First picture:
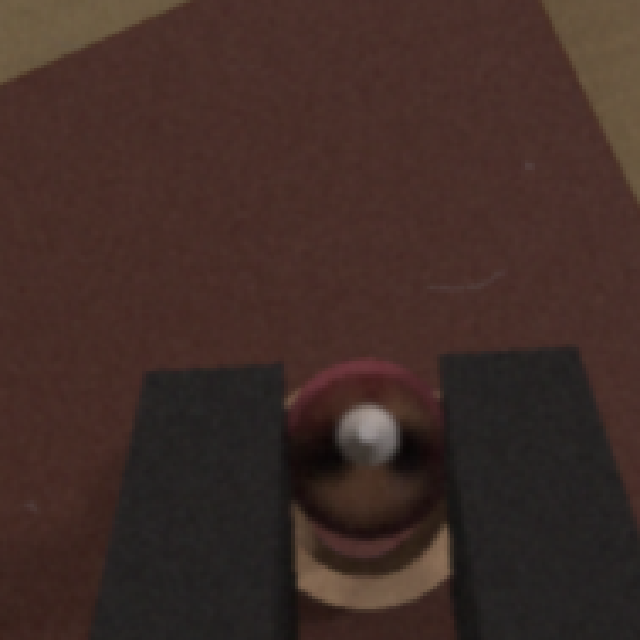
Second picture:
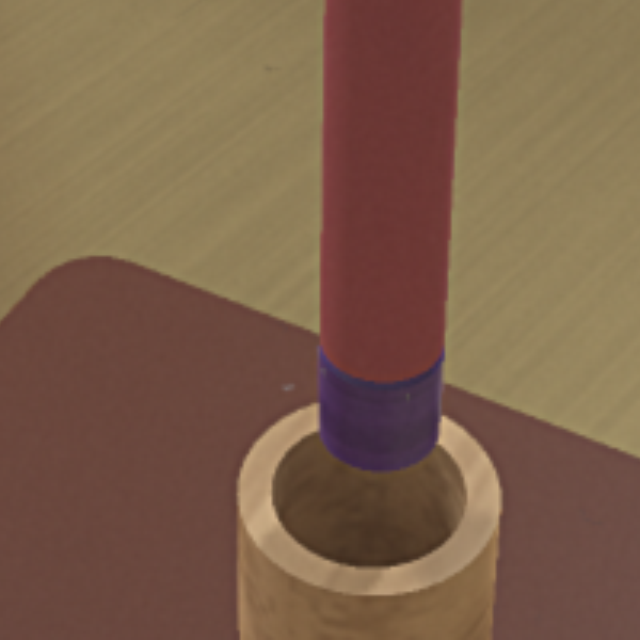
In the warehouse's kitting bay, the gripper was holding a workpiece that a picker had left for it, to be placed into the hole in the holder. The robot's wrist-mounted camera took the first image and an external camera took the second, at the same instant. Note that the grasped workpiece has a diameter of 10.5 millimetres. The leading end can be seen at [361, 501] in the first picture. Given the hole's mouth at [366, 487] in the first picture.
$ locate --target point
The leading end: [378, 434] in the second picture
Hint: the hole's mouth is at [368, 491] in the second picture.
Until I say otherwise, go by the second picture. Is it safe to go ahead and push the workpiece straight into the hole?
Yes. It's lined up and straight, so push it straight in.
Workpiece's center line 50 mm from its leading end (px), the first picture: [363, 480]
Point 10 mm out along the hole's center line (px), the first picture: [366, 483]
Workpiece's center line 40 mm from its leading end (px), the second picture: [391, 64]
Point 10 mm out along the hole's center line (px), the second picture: [371, 410]
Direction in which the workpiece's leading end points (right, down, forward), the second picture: [0.00, 0.84, 0.55]
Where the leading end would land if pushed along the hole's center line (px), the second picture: [376, 505]
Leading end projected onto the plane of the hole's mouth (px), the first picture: [361, 504]
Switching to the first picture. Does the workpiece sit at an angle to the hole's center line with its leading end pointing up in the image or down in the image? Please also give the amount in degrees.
0 degrees
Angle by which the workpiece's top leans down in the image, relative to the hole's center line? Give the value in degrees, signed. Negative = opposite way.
0
